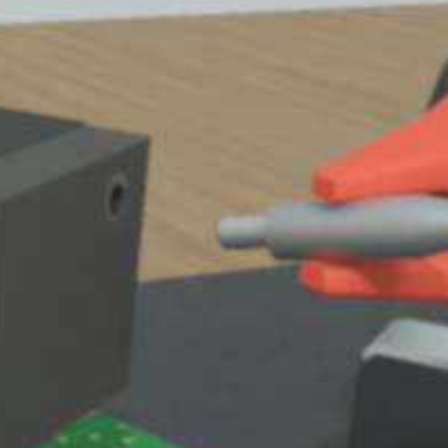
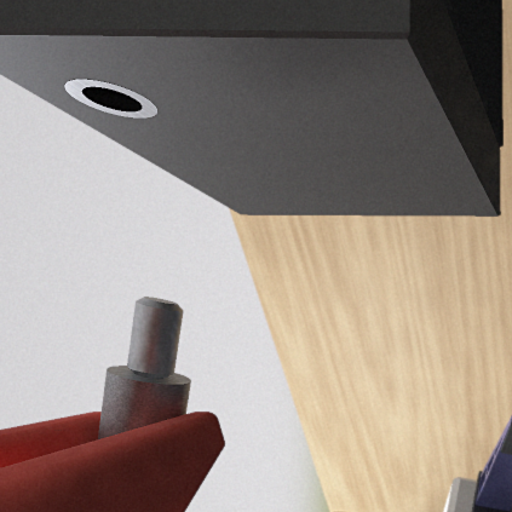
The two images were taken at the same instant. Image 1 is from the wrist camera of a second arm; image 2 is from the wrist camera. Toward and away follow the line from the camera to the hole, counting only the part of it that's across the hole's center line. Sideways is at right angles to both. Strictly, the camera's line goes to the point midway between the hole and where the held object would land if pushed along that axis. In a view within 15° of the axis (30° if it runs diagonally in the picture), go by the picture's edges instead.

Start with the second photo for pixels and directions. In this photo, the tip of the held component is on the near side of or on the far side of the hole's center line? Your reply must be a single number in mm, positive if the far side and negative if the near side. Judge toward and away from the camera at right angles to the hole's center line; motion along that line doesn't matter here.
6.5
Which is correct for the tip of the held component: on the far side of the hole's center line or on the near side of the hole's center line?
far side
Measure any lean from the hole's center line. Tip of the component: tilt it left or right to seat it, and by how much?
Left by 6.7°
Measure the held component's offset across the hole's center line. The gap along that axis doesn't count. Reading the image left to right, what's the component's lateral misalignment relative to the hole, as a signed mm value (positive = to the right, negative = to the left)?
+4.7 mm
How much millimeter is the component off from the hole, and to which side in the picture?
4.7 mm to the right
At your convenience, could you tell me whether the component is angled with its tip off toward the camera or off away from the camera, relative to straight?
Toward
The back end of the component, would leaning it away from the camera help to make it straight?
No
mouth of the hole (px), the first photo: [116, 199]
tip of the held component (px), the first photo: [222, 233]
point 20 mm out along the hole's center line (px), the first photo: [219, 219]
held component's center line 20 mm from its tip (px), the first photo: [331, 229]
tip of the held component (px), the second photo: [160, 300]
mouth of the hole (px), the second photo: [112, 99]
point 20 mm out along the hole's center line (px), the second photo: [115, 256]
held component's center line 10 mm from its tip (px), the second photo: [151, 368]
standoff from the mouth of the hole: 24.0 mm
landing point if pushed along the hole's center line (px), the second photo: [158, 130]
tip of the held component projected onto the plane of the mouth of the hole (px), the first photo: [95, 207]
